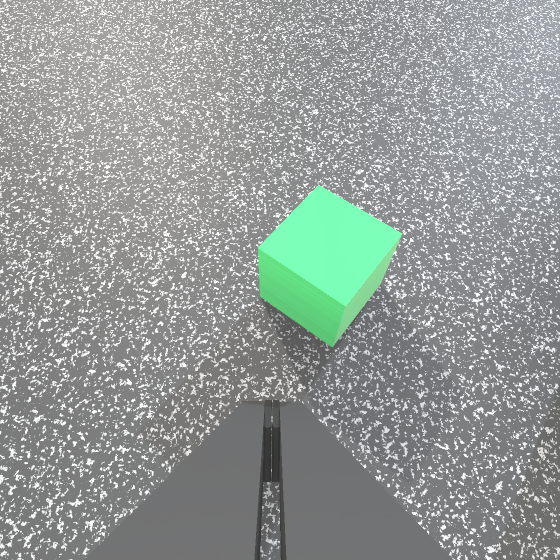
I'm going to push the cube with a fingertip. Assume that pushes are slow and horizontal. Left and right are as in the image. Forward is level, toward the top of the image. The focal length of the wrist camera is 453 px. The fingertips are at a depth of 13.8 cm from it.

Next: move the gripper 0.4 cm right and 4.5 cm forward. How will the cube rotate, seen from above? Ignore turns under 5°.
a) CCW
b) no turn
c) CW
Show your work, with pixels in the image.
The push goes from [271, 424] to [283, 292].
In the image, it goes mostly up.
The center of mass is at [325, 267]. Projected to the push's height, it's at [322, 282].
The push's line passes left of the center of mass.
Pushing up, left of the center of mass, turns it clockwise.
Answer: c
